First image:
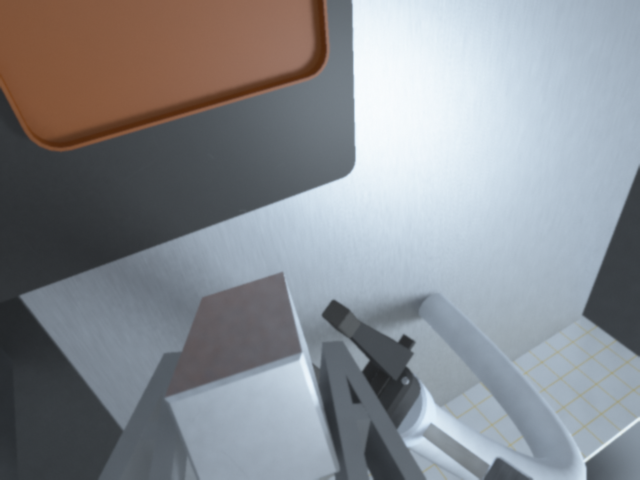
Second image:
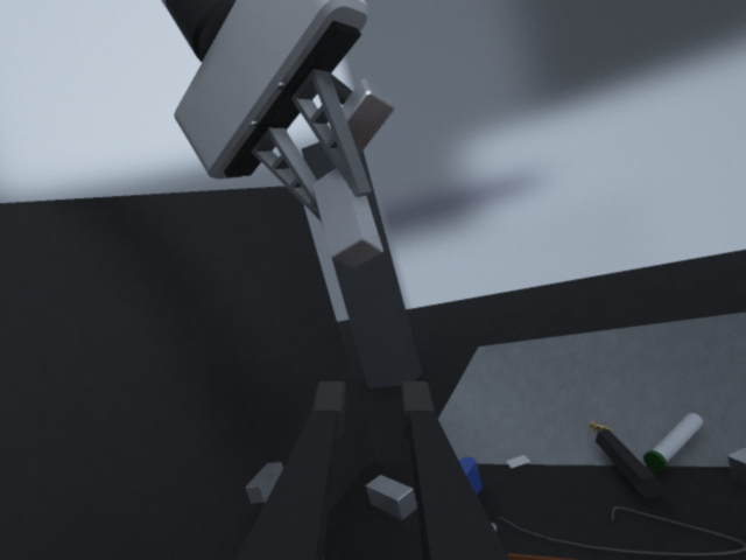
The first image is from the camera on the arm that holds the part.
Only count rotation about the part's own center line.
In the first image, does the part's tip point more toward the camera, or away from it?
Away
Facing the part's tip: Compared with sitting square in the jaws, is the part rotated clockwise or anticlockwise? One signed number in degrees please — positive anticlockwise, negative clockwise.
-16
